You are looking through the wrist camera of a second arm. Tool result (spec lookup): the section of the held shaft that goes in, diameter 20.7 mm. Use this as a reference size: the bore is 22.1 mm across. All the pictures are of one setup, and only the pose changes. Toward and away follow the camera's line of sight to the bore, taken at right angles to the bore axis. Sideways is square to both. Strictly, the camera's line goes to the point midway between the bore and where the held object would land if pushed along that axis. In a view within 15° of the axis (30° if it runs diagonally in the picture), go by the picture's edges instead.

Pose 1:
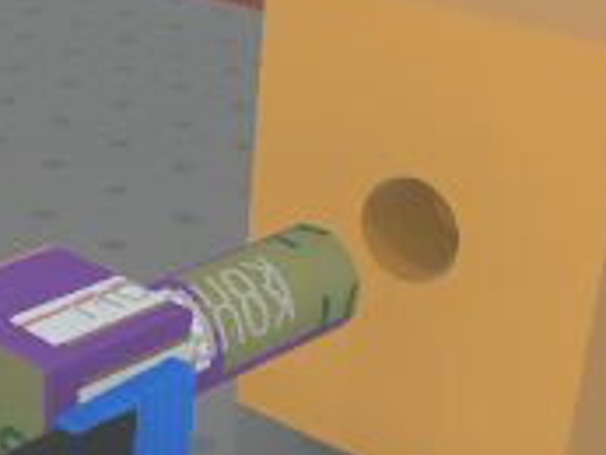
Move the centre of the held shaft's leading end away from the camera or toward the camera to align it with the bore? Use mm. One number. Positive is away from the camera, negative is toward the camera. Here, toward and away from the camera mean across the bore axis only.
-2
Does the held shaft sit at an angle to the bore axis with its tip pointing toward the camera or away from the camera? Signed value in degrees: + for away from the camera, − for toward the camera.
-3
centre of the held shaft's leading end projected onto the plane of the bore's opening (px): [400, 235]
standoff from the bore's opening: 26 mm

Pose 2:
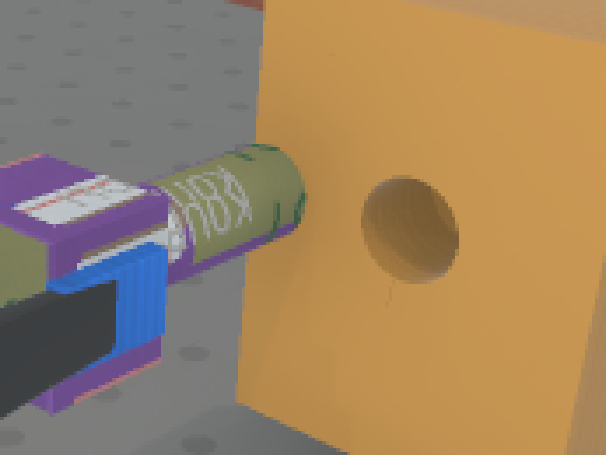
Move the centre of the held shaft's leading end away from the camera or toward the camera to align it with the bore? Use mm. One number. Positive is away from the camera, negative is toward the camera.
-26
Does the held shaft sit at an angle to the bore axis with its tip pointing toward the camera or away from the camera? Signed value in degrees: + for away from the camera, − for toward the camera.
1
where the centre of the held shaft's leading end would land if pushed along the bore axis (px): [275, 186]
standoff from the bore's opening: 1 mm

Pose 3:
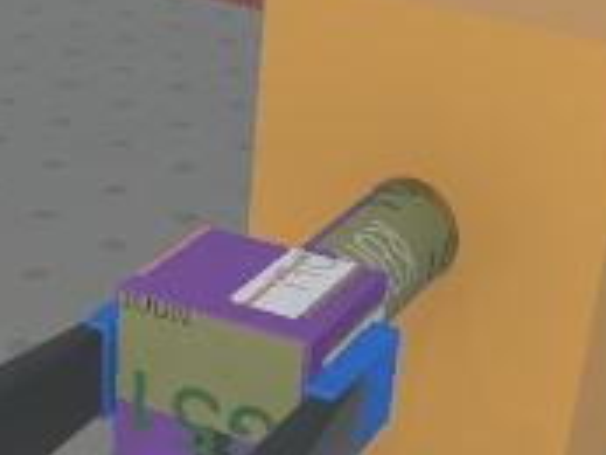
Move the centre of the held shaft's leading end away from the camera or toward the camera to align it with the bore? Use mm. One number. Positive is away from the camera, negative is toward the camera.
0
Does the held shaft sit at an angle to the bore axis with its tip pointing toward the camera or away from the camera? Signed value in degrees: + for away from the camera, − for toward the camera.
9
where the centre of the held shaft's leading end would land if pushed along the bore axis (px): [409, 230]
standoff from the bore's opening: 3 mm

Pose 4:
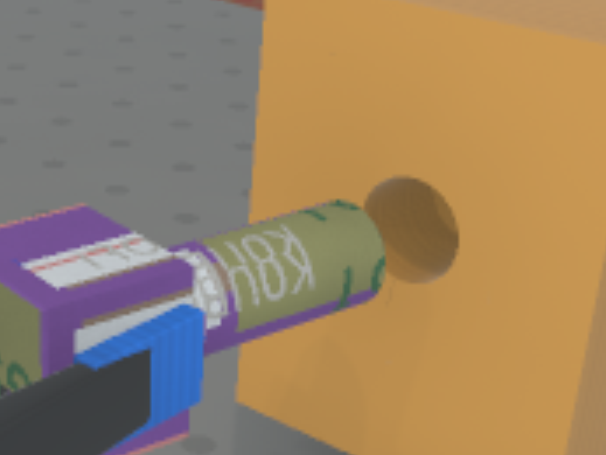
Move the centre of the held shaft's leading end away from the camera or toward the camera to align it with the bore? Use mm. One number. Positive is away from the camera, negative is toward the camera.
-4
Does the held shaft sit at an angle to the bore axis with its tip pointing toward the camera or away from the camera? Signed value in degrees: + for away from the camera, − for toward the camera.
-10
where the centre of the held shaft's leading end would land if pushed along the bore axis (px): [391, 231]
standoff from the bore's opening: 13 mm

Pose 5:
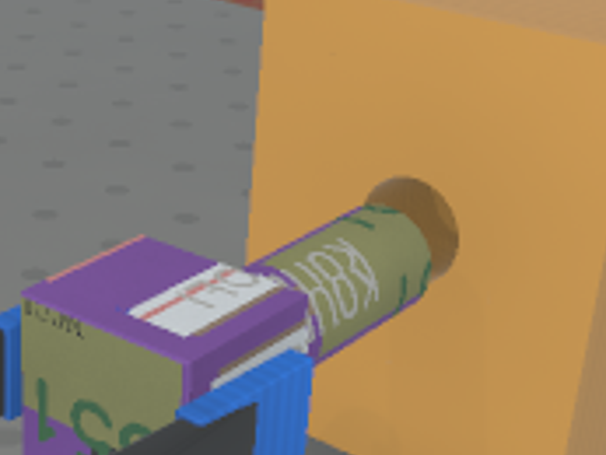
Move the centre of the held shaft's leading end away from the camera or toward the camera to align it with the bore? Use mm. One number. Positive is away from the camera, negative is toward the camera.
6
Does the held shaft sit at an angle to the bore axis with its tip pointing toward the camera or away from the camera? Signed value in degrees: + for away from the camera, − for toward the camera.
2
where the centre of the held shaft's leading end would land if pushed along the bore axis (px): [438, 228]
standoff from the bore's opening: 18 mm
